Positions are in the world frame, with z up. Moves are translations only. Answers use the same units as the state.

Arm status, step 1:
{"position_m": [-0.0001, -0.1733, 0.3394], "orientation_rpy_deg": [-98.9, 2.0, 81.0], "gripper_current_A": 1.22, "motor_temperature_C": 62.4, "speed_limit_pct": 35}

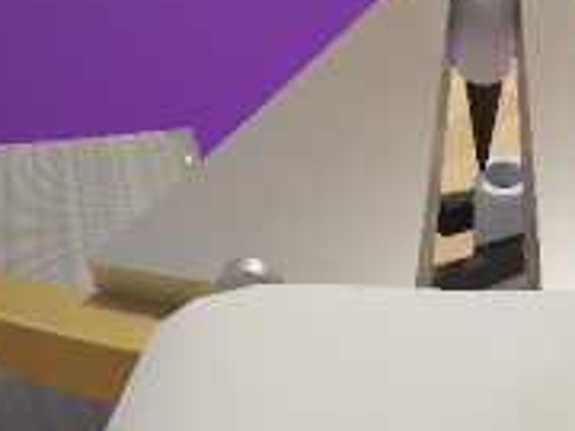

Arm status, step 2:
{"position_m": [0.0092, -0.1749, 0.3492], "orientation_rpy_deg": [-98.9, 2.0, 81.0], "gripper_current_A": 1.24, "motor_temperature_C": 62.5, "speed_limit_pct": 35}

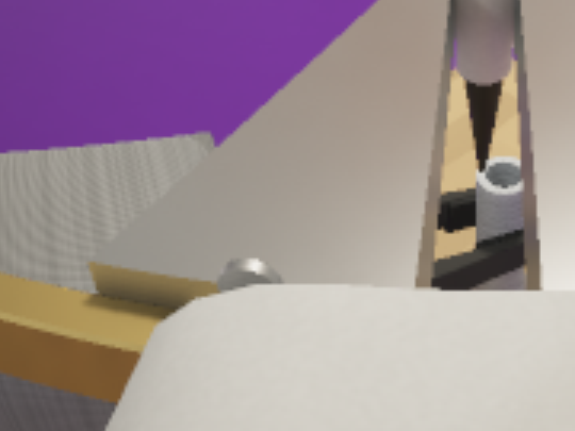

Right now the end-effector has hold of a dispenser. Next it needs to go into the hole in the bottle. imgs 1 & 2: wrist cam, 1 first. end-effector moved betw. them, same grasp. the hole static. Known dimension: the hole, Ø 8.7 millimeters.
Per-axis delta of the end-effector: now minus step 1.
[0.0093, -0.0016, 0.0098]
